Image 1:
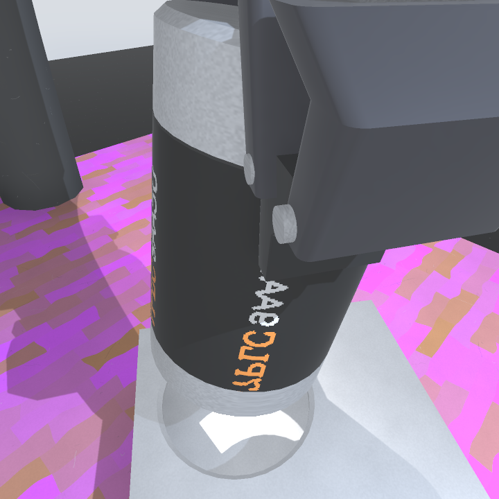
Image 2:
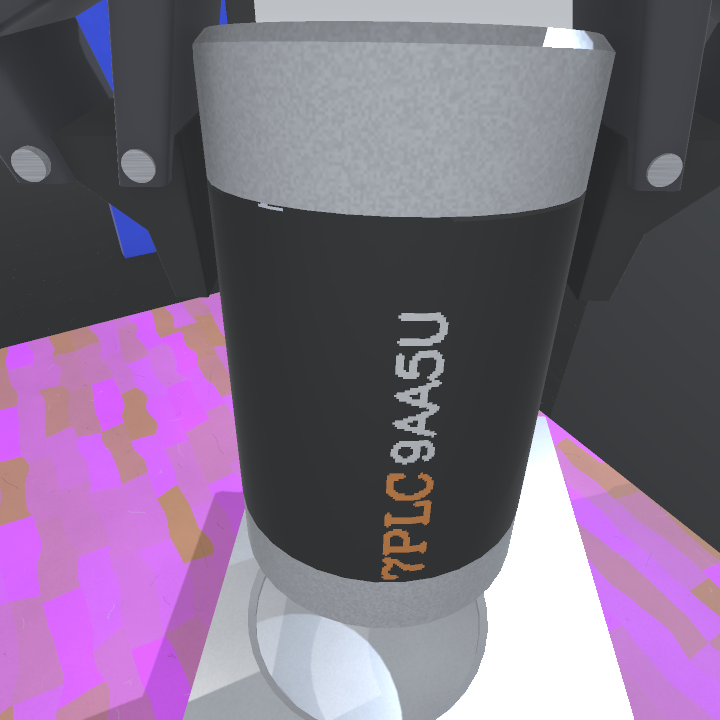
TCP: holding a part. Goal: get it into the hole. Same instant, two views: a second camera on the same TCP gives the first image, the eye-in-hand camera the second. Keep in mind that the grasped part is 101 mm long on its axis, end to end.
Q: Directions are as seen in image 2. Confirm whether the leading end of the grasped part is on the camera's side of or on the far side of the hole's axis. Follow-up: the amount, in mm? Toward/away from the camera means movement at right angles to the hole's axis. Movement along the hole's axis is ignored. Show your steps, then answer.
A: Image 2: leading end at (377, 516), hole at (368, 600)
Image 1: leading end at (237, 339), hole at (236, 393)
Let g be the gap along the axis, d the offset away from image 2's camera, and s the offset to the right in image 2
s ≈ 1.2 mm
In image 2 it looks 18.9 mm out along the axis: 0.48 g + 0.88 d - 0.01 s = 18.9
In image 1 it looks 0.5 mm across the axis (right is positive): 0.99 d + 0.15 s = 0.5
Solving: g = 38.8 mm, d = 0.3 mm
Answer: 0.3 mm to the far side

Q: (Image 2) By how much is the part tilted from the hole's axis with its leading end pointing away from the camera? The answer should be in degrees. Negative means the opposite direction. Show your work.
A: Leading end at (377, 516)
50 mm back along its center line: (386, 332)
If it were straight, that would be at (389, 352)
The difference has a component of 22.2 px away from the camera
At about 2.99 px/mm, that's 22.2 / 2.99 = 7.4 mm
Its tail end leans asin(7.4 / 50) = 9° that way, so its leading end points towards the camera
Answer: -9

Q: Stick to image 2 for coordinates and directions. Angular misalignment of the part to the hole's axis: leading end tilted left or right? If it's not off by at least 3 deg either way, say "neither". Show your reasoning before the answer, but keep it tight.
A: Leading end at (377, 516)
50 mm back along its center line: (386, 332)
If it were straight, that would be at (389, 352)
The difference has a component of 3.8 px left
At about 5.17 px/mm, that's 3.8 / 5.17 = 0.7 mm
Its tail end leans asin(0.7 / 50) = 1° that way, so its leading end points right
Answer: neither
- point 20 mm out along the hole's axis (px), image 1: (236, 366)
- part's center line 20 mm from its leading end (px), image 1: (245, 300)
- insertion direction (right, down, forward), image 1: [-0.02, 0.78, 0.63]
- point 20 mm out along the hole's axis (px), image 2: (370, 561)
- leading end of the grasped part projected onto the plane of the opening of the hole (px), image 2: (372, 599)
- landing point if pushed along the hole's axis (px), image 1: (237, 395)
